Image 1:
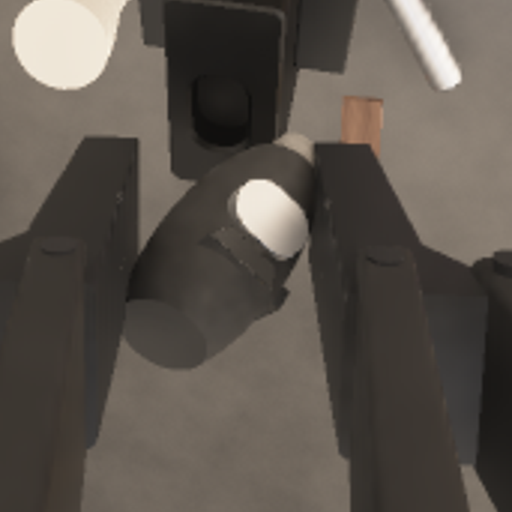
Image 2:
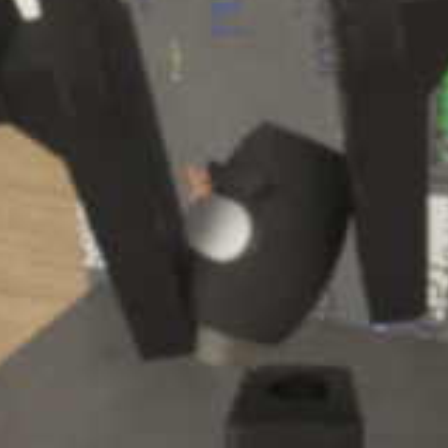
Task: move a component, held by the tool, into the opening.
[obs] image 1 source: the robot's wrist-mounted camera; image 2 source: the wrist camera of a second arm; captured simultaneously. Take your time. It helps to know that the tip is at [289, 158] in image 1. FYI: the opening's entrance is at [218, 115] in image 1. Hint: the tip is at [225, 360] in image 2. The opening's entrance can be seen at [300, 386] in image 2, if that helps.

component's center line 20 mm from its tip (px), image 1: [230, 239]
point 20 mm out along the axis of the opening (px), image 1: [194, 204]
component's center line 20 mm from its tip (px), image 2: [265, 254]
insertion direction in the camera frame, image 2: [-0.01, 0.99, 0.16]
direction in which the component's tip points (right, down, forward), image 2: [-0.36, 0.92, 0.16]
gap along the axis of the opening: 3 mm
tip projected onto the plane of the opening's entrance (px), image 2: [224, 379]
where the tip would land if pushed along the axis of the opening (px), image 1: [292, 143]
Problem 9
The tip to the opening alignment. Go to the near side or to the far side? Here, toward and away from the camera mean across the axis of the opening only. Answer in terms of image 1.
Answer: near side
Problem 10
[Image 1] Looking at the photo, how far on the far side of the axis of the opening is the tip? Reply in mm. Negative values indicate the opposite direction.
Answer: +3
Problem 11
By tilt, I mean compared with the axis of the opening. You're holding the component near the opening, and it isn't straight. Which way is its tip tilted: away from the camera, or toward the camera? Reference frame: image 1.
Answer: toward
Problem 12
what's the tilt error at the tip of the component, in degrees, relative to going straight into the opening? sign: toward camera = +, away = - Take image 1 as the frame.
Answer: +3°
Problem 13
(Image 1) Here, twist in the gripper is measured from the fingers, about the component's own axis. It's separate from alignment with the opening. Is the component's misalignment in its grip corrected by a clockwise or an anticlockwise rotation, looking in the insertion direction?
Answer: Anticlockwise
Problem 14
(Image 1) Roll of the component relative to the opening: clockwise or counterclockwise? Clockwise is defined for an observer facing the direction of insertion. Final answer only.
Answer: clockwise
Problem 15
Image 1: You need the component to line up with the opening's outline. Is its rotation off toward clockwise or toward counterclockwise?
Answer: It's off toward clockwise.
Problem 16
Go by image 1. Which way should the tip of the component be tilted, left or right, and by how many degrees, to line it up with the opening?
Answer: Left, 20 degrees
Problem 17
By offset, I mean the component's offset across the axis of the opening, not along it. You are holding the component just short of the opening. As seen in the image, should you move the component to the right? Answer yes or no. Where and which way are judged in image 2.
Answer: Yes
